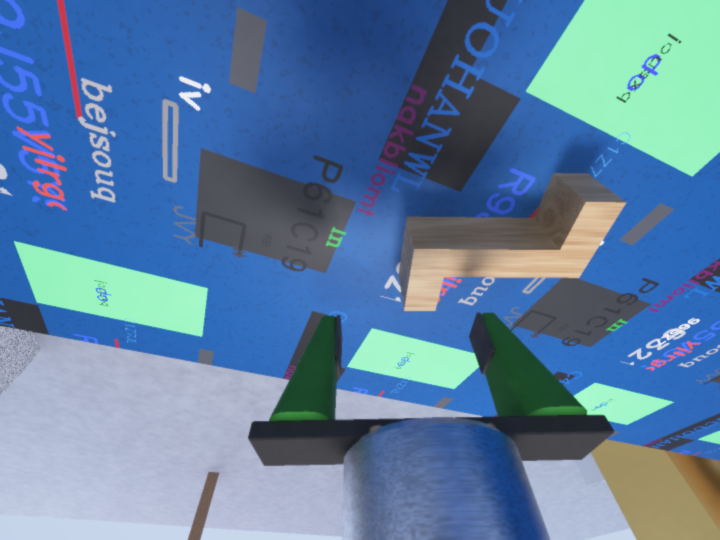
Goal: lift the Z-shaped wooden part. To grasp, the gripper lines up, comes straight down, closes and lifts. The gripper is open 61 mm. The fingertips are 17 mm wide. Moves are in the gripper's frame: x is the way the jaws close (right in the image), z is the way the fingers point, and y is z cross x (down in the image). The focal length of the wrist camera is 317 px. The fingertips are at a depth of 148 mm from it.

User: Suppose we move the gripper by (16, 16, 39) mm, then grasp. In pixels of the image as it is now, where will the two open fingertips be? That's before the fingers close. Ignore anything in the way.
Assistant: (372, 291) and (474, 289)

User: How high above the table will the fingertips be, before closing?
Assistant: 17 mm

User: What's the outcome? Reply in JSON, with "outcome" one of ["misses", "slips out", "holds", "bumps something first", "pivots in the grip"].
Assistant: {"outcome": "holds"}
